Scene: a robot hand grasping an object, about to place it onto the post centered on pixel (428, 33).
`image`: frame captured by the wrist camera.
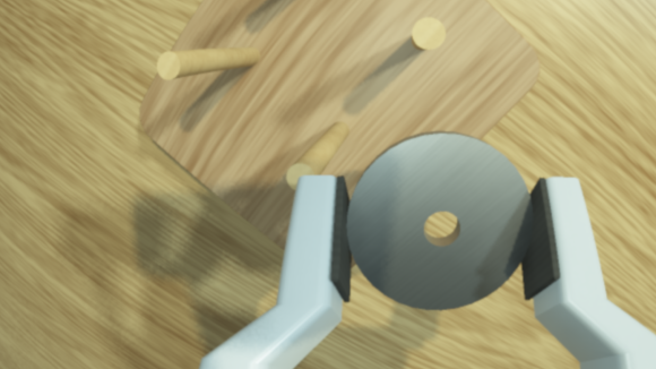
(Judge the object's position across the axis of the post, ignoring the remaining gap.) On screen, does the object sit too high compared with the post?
No
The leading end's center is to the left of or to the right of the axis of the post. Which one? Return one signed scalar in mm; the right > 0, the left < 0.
3
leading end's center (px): (439, 221)
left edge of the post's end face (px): (412, 33)
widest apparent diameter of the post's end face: 33 px
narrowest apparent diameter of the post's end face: 32 px
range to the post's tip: 8.7 cm
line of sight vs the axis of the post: 4°
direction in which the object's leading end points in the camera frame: [-0.01, -0.34, 0.94]
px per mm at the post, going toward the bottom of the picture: 4.7
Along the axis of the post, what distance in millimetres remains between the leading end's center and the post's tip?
Can't tell exactly when looking along the axis: about 0 to 10 mm. A side view would settle it.
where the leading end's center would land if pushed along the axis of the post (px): (438, 212)
